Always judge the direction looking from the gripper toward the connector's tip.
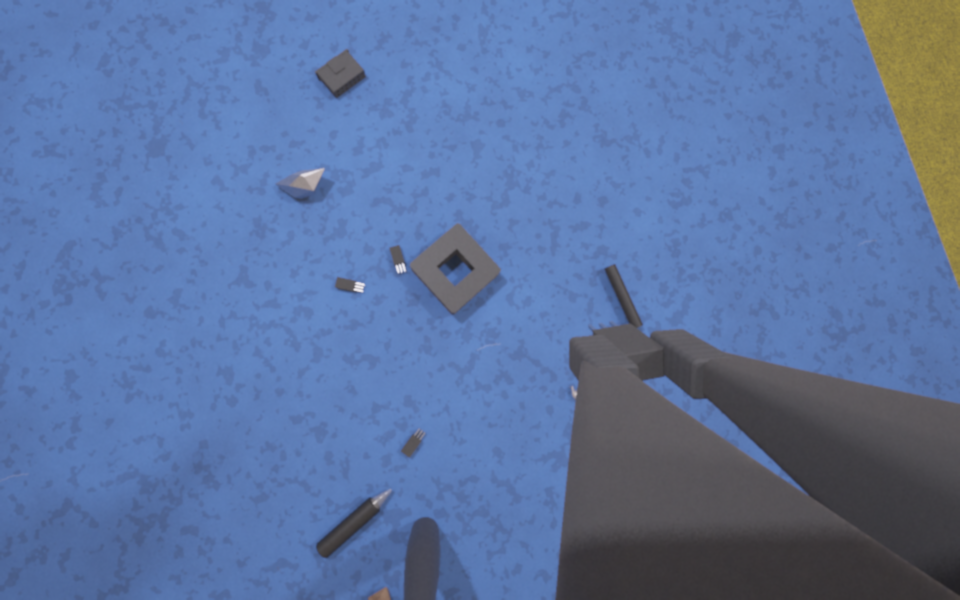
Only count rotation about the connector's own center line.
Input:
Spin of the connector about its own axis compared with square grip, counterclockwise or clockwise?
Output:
Counterclockwise
